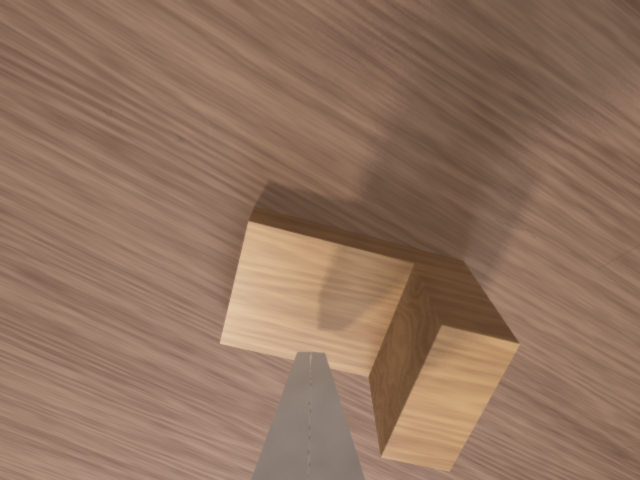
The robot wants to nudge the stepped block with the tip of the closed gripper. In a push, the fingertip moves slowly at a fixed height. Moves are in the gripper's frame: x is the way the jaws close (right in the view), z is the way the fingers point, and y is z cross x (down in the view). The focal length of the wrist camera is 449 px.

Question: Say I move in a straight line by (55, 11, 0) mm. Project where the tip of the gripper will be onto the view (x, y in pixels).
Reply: (462, 395)

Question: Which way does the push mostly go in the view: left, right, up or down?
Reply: right

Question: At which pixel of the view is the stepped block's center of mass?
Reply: (376, 325)

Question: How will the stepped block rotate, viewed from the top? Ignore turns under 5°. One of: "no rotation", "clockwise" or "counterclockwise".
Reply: counterclockwise
